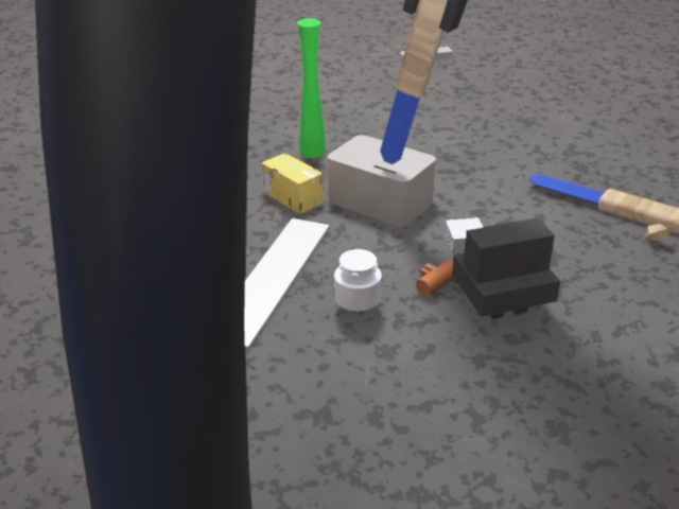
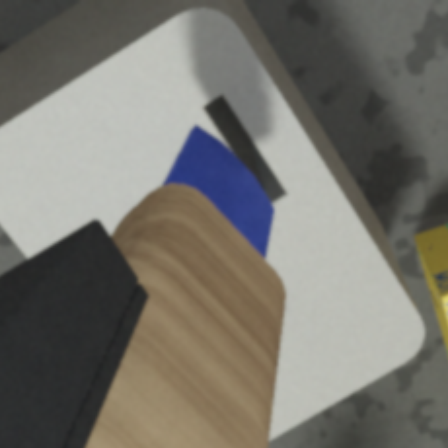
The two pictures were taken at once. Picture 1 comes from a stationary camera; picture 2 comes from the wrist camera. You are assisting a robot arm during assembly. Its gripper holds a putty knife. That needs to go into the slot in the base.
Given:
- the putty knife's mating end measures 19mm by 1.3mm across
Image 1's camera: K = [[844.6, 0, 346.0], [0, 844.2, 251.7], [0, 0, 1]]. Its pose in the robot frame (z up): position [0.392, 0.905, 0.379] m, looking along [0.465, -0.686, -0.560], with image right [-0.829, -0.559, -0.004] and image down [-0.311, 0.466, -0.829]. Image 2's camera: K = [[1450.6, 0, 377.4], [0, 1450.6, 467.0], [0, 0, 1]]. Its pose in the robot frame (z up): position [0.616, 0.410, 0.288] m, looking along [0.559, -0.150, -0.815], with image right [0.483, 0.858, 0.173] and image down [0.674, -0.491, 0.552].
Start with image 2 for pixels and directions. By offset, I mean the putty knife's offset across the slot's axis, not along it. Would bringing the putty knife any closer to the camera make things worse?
Yes

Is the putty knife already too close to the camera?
Yes

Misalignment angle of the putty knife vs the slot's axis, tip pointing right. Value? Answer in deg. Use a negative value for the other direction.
6

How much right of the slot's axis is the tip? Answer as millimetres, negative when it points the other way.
-1.9

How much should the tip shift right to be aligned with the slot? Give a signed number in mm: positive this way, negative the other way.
1.9

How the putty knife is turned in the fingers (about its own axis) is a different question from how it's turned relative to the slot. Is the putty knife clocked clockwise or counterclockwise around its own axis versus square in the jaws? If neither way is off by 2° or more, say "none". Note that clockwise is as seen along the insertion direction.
counterclockwise

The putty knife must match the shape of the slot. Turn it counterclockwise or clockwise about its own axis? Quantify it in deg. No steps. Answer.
11° clockwise

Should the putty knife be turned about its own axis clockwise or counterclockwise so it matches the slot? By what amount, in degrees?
11° clockwise

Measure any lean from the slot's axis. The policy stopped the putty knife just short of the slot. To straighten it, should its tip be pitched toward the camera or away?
Its tip should be pitched toward the camera.

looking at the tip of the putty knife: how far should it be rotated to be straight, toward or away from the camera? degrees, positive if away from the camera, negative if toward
-12°
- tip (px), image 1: (388, 163)
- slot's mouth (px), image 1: (385, 169)
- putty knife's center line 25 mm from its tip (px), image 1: (395, 137)
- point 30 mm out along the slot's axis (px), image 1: (385, 136)
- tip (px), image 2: (236, 159)
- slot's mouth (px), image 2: (246, 151)
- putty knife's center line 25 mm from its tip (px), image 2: (225, 192)
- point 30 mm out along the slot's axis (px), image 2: (264, 222)
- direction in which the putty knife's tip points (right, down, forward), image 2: [-0.02, -0.40, 0.92]
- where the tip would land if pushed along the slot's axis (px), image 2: (233, 147)
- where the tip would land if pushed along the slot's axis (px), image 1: (387, 169)

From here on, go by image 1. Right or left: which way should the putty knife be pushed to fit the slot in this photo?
It should be pushed to the left.

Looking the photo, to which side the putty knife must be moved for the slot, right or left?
Left

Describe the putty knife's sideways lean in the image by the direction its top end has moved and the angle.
Right, 13°

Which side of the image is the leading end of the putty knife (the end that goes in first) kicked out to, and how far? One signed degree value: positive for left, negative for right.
13°
